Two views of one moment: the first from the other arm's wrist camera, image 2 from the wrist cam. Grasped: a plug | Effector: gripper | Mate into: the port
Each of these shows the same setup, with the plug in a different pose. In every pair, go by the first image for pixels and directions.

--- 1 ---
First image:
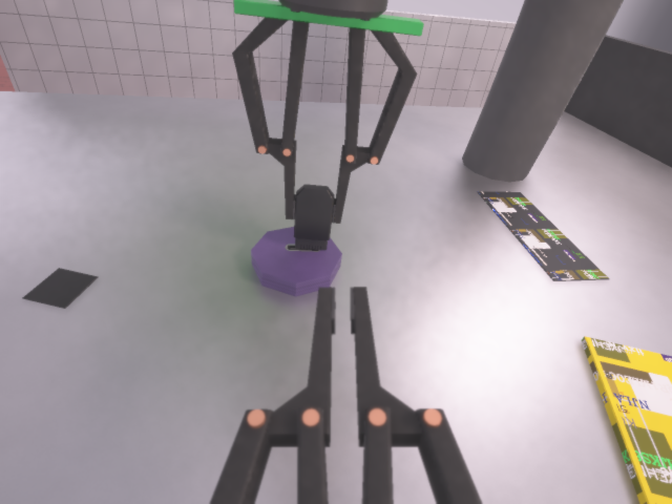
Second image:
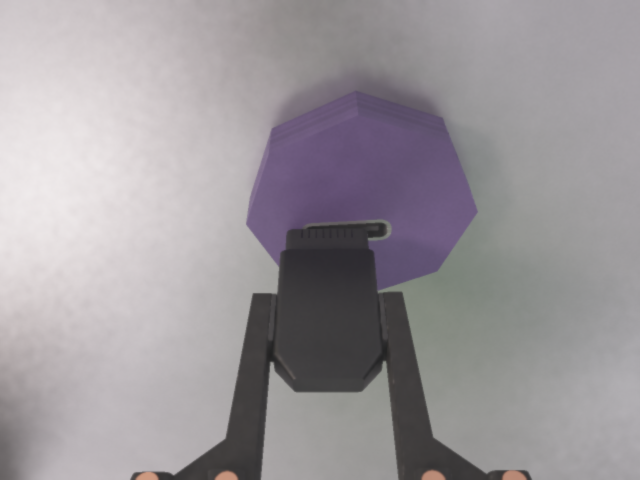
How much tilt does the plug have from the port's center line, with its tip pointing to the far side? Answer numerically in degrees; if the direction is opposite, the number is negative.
-3
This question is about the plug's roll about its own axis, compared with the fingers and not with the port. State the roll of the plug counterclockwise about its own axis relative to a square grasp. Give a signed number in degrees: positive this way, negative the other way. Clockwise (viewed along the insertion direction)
0
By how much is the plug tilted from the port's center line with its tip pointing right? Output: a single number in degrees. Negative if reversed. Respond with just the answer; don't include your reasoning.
0
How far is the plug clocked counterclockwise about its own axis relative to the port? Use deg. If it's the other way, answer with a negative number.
-3
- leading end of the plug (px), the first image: (310, 247)
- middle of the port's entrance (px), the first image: (303, 247)
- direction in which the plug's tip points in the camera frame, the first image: [-0.11, 0.81, 0.58]
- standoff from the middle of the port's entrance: 0 mm

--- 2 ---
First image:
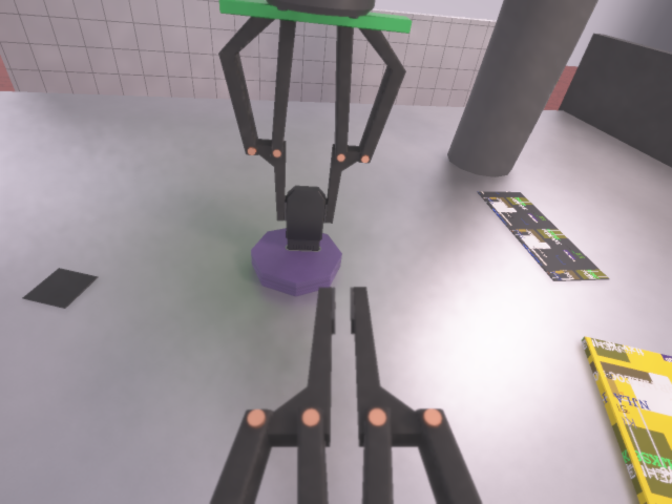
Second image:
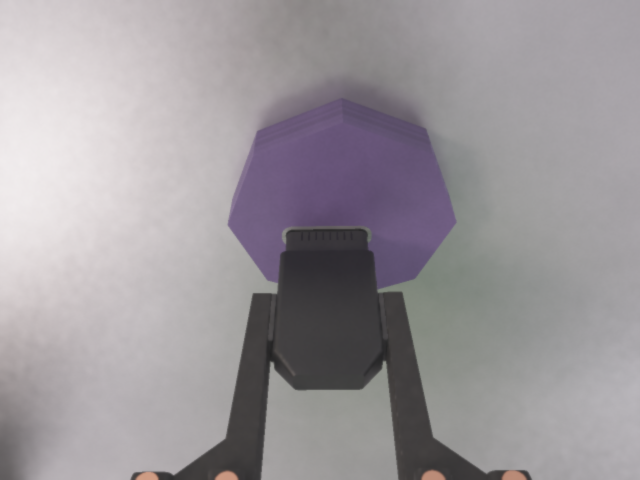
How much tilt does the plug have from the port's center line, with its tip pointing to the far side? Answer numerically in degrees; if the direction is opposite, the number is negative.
0
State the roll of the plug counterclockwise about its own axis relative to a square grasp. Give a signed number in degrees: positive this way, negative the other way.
0
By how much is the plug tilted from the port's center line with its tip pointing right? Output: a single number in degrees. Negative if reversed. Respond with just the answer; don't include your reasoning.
0
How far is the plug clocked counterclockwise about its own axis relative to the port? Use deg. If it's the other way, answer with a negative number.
0
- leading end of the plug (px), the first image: (303, 247)
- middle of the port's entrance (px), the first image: (303, 247)
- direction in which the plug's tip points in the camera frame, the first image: [-0.10, 0.78, 0.62]
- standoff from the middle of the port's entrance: 1 mm
